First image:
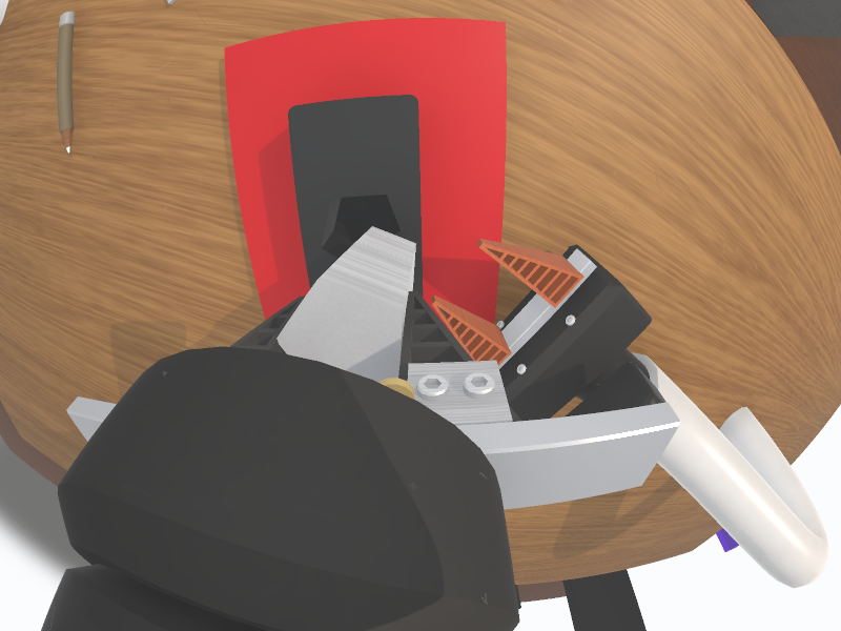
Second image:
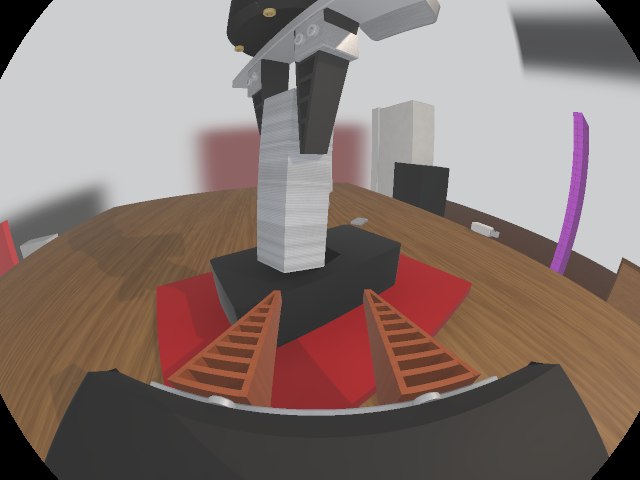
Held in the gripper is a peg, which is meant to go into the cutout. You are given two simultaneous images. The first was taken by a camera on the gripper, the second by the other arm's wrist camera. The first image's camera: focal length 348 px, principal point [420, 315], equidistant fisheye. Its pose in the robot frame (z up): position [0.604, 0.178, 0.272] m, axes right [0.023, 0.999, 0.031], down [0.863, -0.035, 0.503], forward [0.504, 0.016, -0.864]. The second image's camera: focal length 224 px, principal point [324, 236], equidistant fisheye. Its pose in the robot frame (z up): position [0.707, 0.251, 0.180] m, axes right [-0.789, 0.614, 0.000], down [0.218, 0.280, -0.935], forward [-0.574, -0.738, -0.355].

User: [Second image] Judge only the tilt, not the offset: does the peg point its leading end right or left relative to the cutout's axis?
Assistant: left
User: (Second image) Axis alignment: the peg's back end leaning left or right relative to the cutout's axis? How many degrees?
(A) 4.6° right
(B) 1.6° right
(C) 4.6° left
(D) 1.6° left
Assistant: A
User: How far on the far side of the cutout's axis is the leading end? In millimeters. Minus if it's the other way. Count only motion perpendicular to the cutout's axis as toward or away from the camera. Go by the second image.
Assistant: -14
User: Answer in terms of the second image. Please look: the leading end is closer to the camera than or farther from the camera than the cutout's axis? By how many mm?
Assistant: closer, 14 mm
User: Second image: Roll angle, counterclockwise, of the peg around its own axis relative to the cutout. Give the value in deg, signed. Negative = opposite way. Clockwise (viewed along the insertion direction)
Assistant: -23.5
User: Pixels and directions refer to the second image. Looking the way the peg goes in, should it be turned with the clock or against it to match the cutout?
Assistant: Against it
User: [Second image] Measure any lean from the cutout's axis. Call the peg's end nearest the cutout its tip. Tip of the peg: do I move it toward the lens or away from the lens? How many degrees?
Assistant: Away from the lens, 6.4°
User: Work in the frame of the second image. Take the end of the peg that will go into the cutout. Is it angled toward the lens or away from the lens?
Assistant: Toward the lens
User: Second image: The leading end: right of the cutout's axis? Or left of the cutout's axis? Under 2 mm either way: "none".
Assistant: left
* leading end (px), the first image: [382, 263]
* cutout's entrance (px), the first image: [361, 232]
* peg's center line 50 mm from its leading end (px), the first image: [361, 305]
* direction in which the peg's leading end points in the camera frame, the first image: [0.03, -0.39, 0.92]
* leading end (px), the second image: [292, 259]
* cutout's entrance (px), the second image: [305, 254]
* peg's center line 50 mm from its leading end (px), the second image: [296, 154]
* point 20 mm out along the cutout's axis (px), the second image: [304, 220]
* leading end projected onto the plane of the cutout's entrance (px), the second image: [292, 267]
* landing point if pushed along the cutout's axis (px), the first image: [383, 260]
